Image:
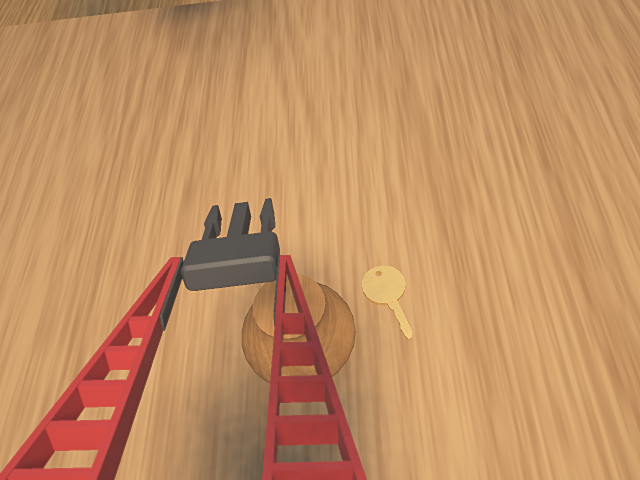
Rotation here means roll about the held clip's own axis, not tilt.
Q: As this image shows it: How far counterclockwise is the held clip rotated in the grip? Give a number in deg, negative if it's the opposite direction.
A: +7
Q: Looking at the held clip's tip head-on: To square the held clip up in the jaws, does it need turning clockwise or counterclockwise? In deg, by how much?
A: 7 degrees counterclockwise
